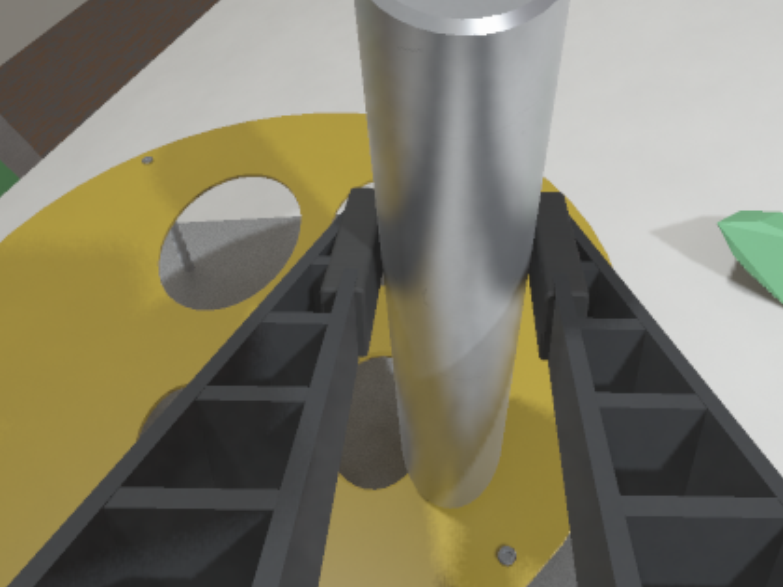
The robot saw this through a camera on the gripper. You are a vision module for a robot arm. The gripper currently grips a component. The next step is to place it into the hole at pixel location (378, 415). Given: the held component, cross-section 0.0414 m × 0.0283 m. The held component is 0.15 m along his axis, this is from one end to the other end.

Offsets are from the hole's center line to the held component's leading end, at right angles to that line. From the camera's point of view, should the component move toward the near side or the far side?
Toward the far side.
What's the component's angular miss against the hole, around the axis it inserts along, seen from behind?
4.1 degrees clockwise
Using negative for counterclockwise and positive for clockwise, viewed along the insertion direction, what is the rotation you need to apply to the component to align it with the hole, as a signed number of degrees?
-4.1°
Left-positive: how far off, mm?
-20 mm
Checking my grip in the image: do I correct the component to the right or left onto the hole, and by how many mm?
Left, 20 mm
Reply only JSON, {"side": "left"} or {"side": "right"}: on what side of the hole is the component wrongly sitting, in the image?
{"side": "right"}
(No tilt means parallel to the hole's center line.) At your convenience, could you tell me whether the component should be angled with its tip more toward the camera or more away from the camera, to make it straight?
Toward
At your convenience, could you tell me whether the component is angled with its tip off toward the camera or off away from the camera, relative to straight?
Away
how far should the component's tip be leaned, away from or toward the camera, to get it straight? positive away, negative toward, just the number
-8.0°
